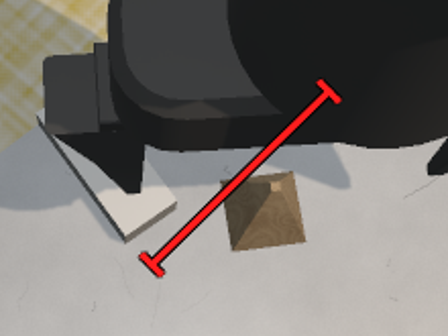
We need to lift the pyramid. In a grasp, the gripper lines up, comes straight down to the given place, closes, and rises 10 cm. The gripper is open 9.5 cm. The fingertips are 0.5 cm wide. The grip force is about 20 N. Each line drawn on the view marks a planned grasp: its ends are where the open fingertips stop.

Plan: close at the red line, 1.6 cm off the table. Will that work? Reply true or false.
false
